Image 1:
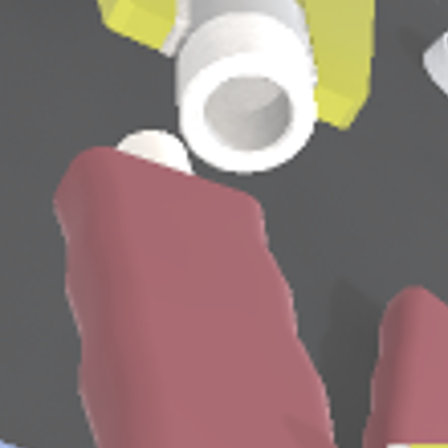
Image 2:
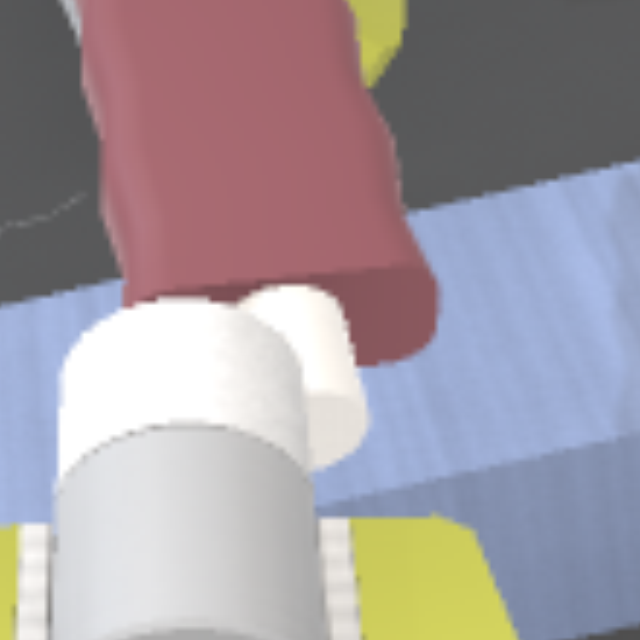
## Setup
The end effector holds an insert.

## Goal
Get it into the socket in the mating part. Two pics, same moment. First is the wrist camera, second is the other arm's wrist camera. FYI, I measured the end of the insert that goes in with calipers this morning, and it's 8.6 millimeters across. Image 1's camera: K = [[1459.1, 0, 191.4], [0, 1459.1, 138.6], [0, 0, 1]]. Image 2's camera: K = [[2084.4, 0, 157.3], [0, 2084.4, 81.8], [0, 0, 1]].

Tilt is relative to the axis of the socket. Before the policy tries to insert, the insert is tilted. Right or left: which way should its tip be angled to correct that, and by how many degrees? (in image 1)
Right, 8 degrees
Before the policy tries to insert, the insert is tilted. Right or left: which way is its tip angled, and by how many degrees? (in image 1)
Left, 8 degrees
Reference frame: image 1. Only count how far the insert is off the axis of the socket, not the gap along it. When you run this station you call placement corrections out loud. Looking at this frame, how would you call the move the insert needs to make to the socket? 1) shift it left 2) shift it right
2
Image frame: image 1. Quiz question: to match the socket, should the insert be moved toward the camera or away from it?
Toward it
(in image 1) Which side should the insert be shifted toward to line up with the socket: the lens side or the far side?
the lens side
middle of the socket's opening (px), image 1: [247, 116]
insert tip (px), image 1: [148, 162]
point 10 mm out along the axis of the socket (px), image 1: [252, 166]
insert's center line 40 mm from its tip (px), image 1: [208, 408]
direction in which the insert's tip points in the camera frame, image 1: [-0.16, -0.52, 0.84]
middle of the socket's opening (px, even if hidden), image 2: [182, 382]
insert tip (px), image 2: [306, 432]
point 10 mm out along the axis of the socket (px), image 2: [179, 271]
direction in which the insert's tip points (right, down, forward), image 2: [0.13, 0.66, -0.74]
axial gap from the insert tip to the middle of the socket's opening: 3.1 mm
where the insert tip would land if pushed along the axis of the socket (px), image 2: [309, 468]
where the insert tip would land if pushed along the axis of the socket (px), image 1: [148, 147]
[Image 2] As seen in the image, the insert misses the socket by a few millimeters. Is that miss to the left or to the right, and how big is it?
To the right, 7.8 mm
